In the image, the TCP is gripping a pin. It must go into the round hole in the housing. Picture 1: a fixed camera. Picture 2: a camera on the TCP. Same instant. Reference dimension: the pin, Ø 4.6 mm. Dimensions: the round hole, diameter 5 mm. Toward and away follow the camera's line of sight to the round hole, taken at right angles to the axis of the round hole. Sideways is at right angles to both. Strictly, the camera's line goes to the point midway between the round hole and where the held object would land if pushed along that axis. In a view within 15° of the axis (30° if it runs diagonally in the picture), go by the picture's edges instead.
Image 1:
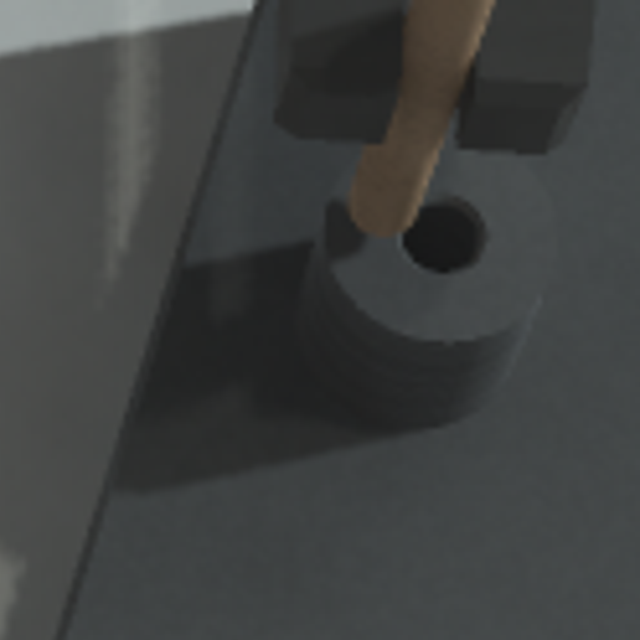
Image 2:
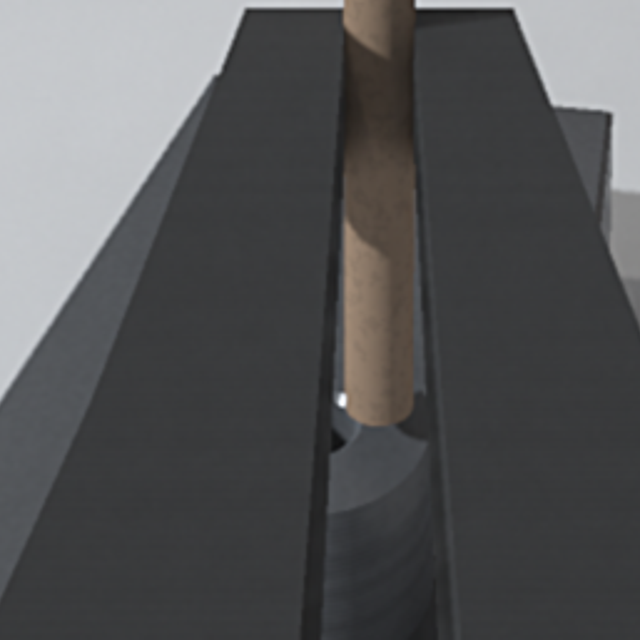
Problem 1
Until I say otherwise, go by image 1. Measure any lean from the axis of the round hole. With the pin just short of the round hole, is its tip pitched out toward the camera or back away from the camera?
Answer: Back away from the camera

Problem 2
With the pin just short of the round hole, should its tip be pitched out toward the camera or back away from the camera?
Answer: Out toward the camera

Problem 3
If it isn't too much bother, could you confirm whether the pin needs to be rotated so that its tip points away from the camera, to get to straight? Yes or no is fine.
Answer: No

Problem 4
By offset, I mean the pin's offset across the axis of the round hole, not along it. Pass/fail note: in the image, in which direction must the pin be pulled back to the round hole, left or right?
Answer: Right

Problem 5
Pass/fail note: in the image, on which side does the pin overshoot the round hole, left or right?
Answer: Left

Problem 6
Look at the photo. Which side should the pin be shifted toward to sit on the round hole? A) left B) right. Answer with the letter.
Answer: B
